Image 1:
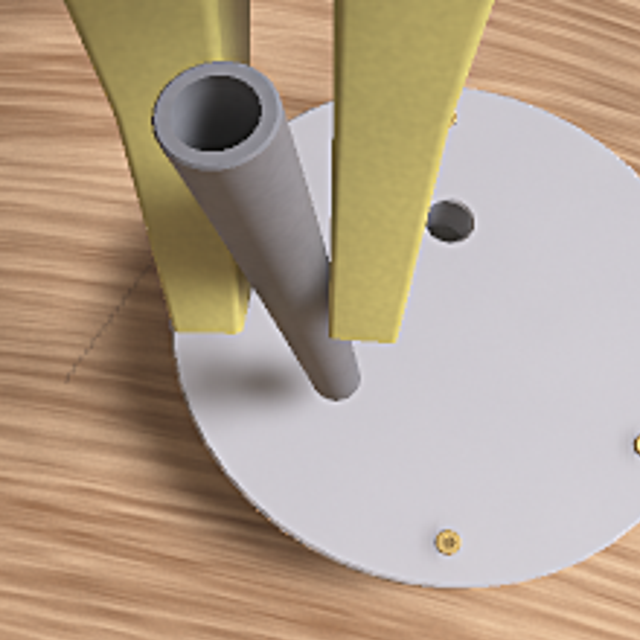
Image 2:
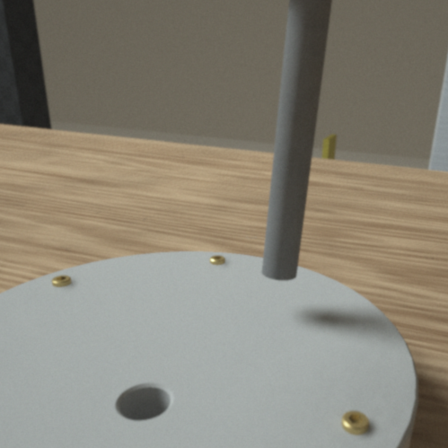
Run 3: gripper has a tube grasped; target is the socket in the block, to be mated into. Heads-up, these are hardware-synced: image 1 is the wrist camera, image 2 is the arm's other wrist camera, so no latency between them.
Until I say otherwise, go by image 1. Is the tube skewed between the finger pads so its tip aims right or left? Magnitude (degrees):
right, 3°
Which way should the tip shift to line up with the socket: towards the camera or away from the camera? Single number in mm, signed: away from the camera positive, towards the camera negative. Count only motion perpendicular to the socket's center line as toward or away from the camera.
+34.0
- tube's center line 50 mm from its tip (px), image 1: (304, 303)
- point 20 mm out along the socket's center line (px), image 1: (460, 174)
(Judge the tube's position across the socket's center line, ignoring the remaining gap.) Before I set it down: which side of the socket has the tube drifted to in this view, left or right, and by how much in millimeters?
Left, 13.5 millimeters
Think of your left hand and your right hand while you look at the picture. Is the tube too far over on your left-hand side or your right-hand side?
It's too far over on the left-hand side.
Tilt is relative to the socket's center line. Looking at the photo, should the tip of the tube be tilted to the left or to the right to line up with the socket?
To the left.
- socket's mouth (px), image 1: (448, 220)
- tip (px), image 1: (336, 377)
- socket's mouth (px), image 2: (145, 400)
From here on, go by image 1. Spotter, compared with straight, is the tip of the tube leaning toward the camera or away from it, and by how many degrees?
Away from the camera, 4°
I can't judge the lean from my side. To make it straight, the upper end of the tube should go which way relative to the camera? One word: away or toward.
away
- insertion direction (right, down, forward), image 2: [-0.05, 0.92, 0.39]
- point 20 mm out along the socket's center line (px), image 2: (135, 288)
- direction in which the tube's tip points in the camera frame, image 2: [-0.11, 0.94, 0.33]
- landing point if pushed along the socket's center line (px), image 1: (336, 390)
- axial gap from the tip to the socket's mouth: 9.4 mm
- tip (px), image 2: (279, 273)
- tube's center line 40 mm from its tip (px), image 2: (302, 72)
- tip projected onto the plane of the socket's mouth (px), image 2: (277, 312)
